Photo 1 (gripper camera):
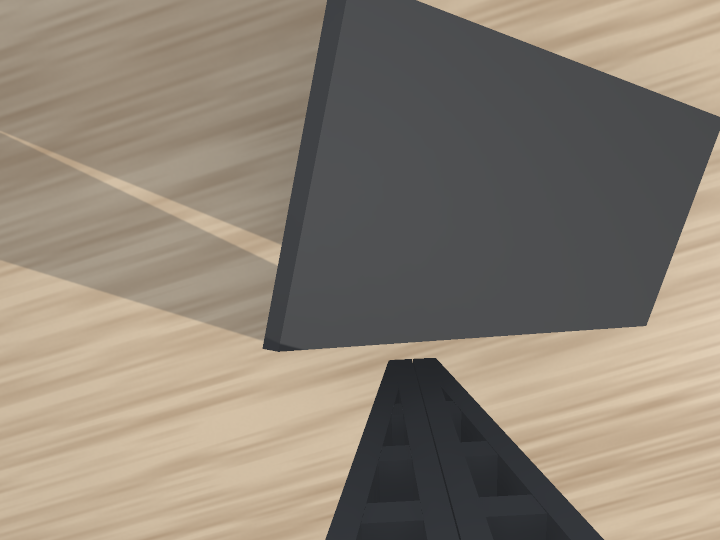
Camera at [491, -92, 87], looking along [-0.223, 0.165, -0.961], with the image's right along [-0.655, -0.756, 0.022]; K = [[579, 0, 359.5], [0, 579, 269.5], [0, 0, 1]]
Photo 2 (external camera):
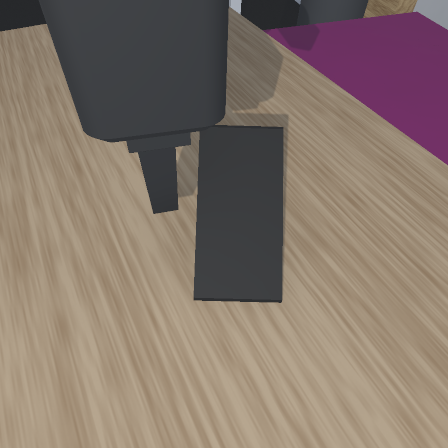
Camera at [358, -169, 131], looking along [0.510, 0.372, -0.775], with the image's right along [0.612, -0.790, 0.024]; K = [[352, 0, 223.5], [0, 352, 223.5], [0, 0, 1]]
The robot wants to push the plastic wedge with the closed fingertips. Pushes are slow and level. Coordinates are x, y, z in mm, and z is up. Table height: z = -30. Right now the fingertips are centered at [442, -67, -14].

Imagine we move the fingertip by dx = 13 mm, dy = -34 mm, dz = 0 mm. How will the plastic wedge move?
It slides, and turns counterclockwise by about 20° (seen from above).

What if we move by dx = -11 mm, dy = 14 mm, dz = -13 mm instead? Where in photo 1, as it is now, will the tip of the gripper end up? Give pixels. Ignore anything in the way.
[387, 434]

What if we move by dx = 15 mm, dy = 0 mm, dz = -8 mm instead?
[360, 319]
